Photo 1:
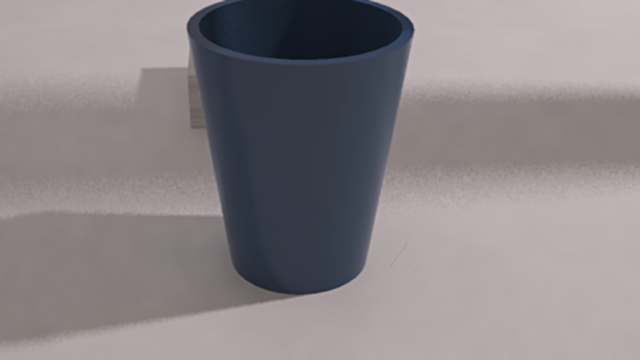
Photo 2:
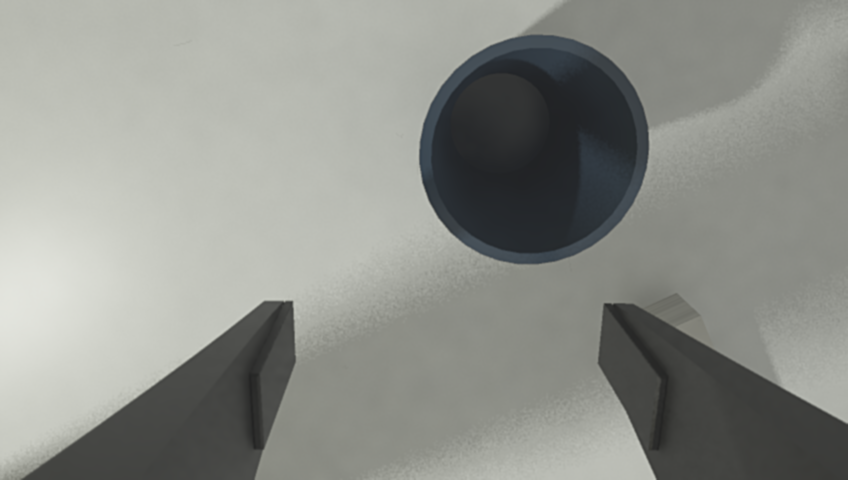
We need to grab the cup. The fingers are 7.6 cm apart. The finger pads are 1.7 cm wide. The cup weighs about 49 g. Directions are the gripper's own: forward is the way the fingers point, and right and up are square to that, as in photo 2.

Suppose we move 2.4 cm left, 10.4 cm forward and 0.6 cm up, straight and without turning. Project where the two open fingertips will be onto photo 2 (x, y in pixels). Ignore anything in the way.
[278, 209] and [470, 211]

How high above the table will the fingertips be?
1.6 cm

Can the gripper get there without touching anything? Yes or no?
No

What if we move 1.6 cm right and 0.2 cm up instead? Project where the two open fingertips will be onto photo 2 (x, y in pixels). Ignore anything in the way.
[361, 325] and [665, 328]

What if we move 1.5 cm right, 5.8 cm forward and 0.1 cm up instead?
[368, 255] and [596, 257]

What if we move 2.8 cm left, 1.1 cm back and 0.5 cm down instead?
[165, 369] and [490, 371]

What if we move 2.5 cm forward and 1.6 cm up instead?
[308, 239] and [580, 241]

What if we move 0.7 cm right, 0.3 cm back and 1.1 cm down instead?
[325, 378] and [628, 379]

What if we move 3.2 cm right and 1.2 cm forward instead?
[425, 314] and [708, 316]

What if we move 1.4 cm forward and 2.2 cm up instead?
[301, 230] and [592, 233]
